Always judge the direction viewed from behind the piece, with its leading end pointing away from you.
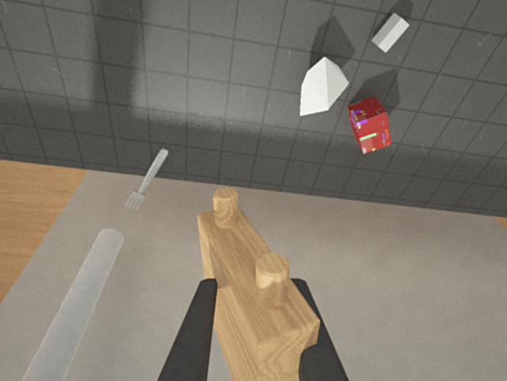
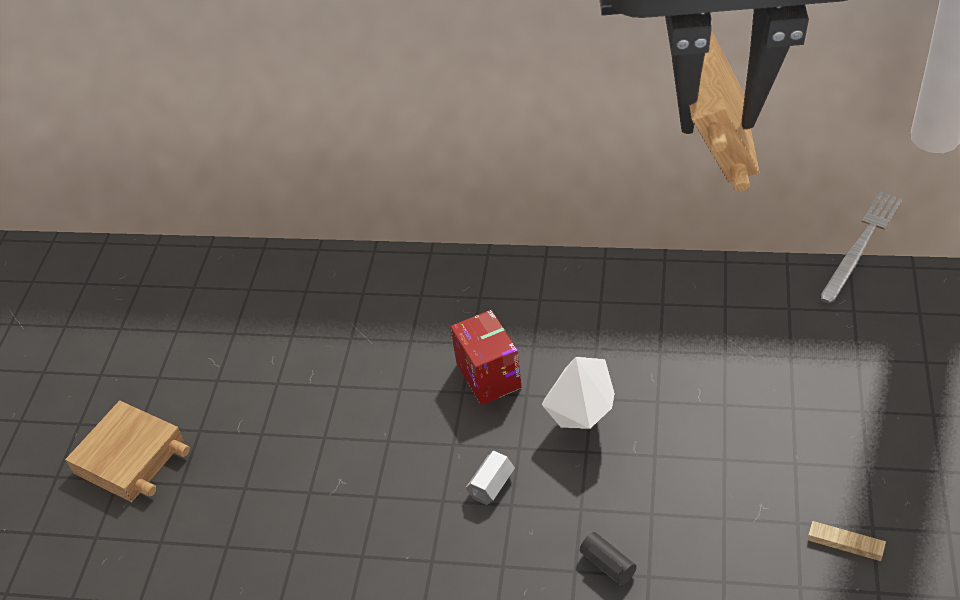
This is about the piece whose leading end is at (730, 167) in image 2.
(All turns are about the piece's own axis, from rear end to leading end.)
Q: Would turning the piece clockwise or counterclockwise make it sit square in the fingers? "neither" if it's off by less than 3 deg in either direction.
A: Counterclockwise

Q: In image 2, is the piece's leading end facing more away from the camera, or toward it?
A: Toward

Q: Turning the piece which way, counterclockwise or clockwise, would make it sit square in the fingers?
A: Counterclockwise
